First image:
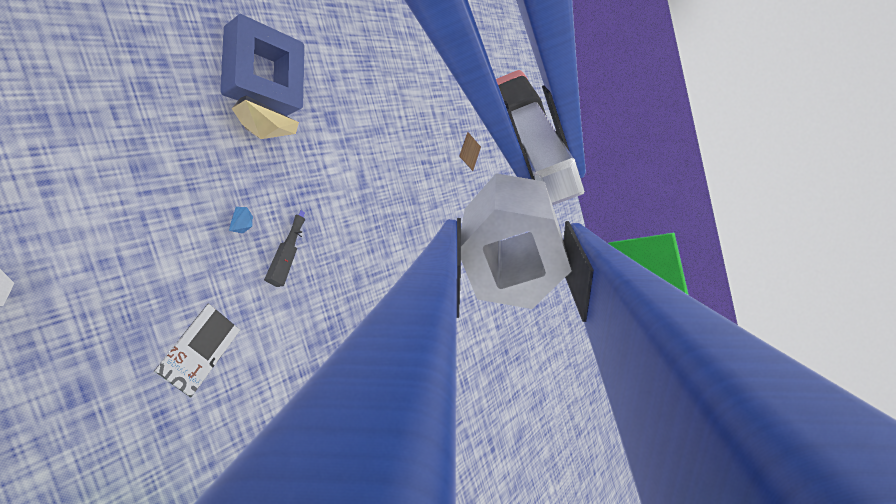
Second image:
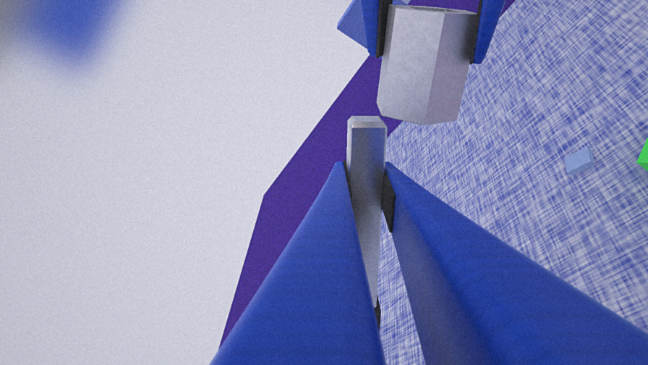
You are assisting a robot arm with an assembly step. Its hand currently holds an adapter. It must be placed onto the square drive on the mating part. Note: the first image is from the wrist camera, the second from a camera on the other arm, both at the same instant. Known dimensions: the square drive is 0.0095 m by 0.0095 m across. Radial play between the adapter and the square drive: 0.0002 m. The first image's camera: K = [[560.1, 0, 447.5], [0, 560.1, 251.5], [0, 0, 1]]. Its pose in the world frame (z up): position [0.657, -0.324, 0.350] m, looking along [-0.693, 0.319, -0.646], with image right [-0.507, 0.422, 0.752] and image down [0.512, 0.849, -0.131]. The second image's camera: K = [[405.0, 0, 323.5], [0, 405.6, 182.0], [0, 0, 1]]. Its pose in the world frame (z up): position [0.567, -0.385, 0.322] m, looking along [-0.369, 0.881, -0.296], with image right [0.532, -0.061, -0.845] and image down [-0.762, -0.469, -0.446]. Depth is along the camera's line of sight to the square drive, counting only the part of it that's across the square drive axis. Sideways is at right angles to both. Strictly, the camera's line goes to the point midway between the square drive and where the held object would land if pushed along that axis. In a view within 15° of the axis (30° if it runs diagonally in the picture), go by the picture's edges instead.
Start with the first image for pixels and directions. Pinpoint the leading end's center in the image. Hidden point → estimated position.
x=511, y=216
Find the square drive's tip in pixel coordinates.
x=560, y=185
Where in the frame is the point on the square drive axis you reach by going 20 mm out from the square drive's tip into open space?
x=579, y=222
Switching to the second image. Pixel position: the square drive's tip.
x=367, y=118
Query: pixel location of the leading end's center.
x=414, y=111
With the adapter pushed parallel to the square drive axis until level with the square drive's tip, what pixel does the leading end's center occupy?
x=414, y=116
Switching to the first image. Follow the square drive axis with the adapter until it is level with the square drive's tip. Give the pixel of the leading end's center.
x=511, y=214
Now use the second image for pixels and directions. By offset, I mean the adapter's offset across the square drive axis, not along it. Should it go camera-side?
Yes.
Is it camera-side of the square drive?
No.
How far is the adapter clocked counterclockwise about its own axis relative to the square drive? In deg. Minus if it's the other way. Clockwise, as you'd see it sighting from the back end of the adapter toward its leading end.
-1
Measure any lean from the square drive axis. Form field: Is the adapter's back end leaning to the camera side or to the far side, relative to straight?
The back end leans 6° to the camera side.
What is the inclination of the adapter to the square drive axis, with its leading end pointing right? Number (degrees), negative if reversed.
-4
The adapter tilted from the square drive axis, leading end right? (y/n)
No
